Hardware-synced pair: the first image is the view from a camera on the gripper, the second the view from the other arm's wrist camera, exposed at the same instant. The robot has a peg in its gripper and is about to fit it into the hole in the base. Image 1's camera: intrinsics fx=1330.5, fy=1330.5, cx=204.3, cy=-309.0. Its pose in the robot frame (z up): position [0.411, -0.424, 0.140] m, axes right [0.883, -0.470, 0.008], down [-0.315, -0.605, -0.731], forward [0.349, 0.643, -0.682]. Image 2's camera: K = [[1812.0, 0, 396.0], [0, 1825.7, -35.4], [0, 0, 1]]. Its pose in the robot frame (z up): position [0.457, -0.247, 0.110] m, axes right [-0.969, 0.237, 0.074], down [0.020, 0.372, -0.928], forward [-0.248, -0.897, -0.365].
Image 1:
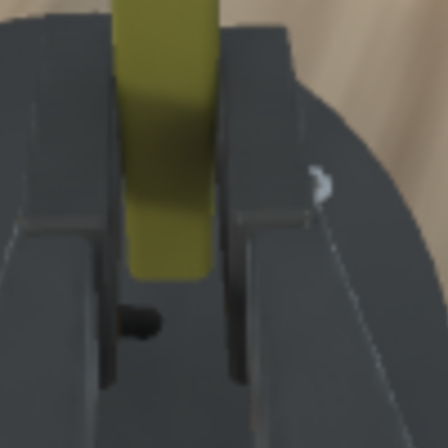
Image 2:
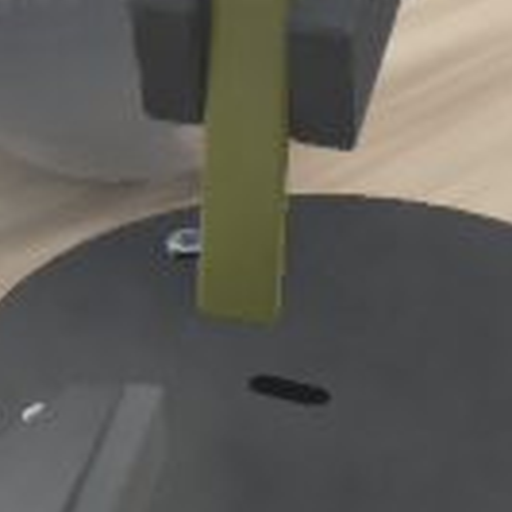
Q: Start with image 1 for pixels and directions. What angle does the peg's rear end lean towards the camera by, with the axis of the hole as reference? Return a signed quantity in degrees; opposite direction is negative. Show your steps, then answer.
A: If it were straight, the peg would be seen about 24° from end-on
It's seen about 24° from end-on
Its rear end leans 24 - 24 = 0°
Final answer: 0
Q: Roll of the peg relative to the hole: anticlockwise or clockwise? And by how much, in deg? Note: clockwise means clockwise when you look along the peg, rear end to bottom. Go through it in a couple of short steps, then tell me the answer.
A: Across its bottom, its midline runs from x=129, y=267 to x=211, y=264
Matched to the hole, that would run from x=129, y=264 to x=211, y=267
So it's rolled about 4° anticlockwise
Final answer: 4° anticlockwise
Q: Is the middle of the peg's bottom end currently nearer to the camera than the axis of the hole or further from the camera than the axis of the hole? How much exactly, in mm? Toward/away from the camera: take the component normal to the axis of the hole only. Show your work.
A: Image 1: bottom at x=170, y=266, hole at x=120, y=321
Image 2: bottom at x=238, y=312, hole at x=289, y=390
Let g be the gap along the axis, d the offset away from image 1's camera, and s the offset to the right in image 1
s ≈ 4.6 mm
In image 1 it looks 3.8 mm out along the axis: 0.37 g + 0.93 d - 0.04 s = 3.8
In image 2 it looks 6.2 mm out along the axis: 0.82 g - 0.56 d + 0.1 s = 6.2
Solving: g = 7.8 mm, d = 1.2 mm
Final answer: 1.2 mm further
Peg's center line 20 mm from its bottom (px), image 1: x=168, y=151
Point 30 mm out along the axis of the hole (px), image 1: x=106, y=156
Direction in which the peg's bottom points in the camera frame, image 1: [-0.01, 0.73, 0.68]
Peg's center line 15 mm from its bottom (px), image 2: x=246, y=156
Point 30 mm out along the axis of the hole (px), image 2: x=308, y=78
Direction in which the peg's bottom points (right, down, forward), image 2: [-0.07, 0.93, 0.37]
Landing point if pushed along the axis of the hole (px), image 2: x=234, y=389
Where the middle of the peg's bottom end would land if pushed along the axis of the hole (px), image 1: x=171, y=303
